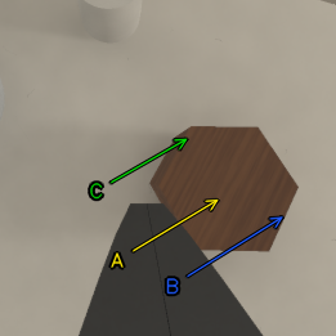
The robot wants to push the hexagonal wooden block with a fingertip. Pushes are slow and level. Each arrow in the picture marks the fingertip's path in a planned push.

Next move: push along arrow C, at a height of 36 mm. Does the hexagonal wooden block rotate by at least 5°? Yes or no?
Yes
